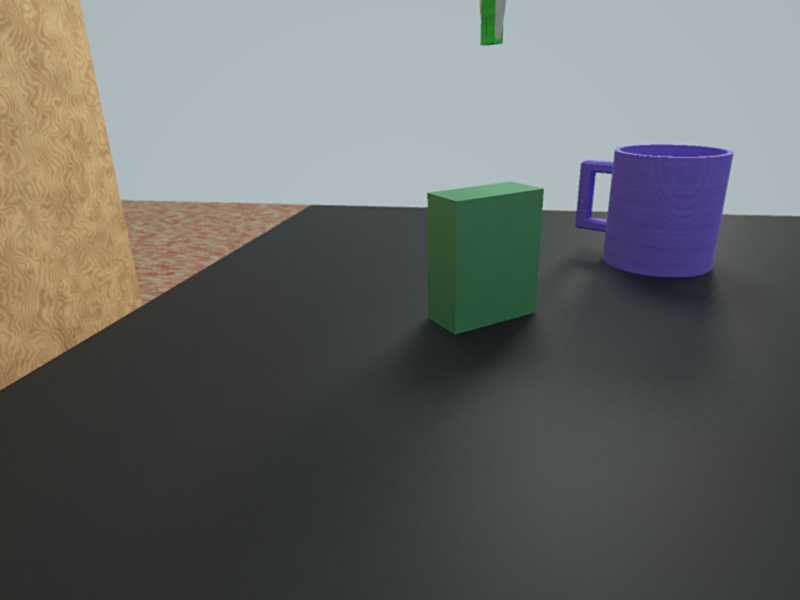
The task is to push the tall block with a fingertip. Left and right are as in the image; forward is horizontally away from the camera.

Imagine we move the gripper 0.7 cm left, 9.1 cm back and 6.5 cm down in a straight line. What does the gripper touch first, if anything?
Nothing
